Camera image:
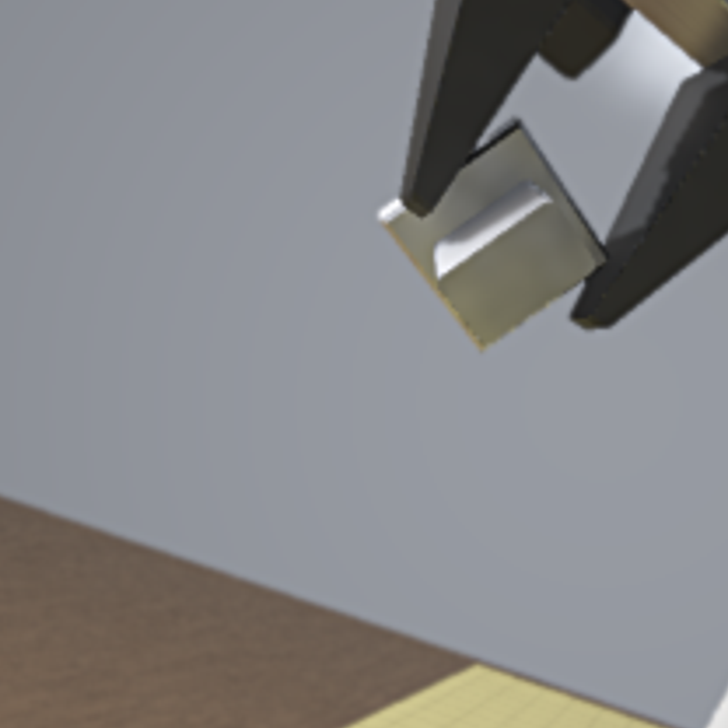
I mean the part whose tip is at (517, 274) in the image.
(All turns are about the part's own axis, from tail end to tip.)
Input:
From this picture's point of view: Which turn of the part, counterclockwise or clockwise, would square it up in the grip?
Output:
counterclockwise
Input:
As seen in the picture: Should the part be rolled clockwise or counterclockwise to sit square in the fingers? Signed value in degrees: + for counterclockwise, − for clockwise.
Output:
20
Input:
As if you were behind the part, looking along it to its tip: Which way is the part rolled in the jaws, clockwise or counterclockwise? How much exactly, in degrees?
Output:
20 deg counterclockwise
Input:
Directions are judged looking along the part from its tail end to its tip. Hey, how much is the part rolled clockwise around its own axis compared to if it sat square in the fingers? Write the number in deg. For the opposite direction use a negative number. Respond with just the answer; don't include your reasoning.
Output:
-20
